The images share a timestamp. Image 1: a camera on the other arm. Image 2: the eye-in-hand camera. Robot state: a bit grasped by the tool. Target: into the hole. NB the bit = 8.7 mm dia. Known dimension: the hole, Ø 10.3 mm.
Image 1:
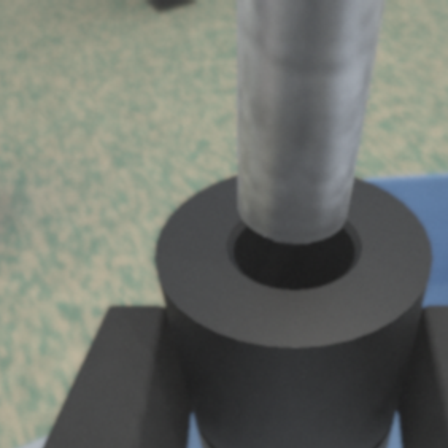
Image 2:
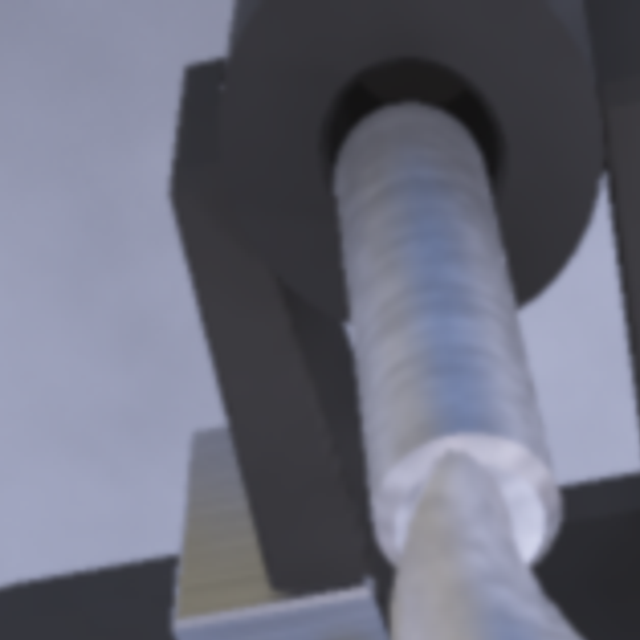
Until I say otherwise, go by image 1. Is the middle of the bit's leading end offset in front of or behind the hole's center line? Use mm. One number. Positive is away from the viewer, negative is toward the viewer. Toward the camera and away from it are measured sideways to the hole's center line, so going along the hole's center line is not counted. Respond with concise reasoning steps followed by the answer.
Image 1: leading end at [291, 215], hole at [294, 243]
Image 2: leading end at [409, 176], hole at [414, 160]
Let g be the gap along the axis, d the offset away from image 1's camera, and s the offset to the right in image 1
s ≈ -0.2 mm
In image 1 it looks 2.2 mm out along the axis: 0.78 g + 0.62 d = 2.2
In image 2 it looks 0.8 mm out along the axis: 0.43 g - 0.88 d - 0.21 s = 0.8
Solving: g = 2.5 mm, d = 0.4 mm
Answer: 0.4
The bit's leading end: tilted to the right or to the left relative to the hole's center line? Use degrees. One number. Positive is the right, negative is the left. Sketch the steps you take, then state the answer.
Leading end at [291, 215]
10 mm back along its center line: [302, 90]
If it were straight, that would be at [290, 89]
The difference has a component of 12.1 px to the right
At about 15.02 px/mm, that's 12.1 / 15.02 = 0.8 mm
Its back end leans asin(0.8 / 10) = 5° that way, so its leading end points to the left
Answer: -5
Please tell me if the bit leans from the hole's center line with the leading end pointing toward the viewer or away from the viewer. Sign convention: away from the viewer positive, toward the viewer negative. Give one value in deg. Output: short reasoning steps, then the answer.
If it were straight, the bit would be seen about 54° from end-on
It's seen about 53° from end-on
Its back end leans 54 - 53 = 1° toward the viewer, so its leading end points away from the viewer
Answer: 1
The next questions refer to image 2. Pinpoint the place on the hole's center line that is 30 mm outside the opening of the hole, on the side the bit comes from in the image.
[416, 465]
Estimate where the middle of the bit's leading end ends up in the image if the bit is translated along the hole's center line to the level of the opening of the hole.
[409, 155]
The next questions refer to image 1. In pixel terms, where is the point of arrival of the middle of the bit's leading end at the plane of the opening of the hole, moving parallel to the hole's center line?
[292, 241]
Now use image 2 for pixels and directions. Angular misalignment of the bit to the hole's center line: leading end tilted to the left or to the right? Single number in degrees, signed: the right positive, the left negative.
-5
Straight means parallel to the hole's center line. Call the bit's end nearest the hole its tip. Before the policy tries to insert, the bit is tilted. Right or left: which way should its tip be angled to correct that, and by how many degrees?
Right, 5 degrees
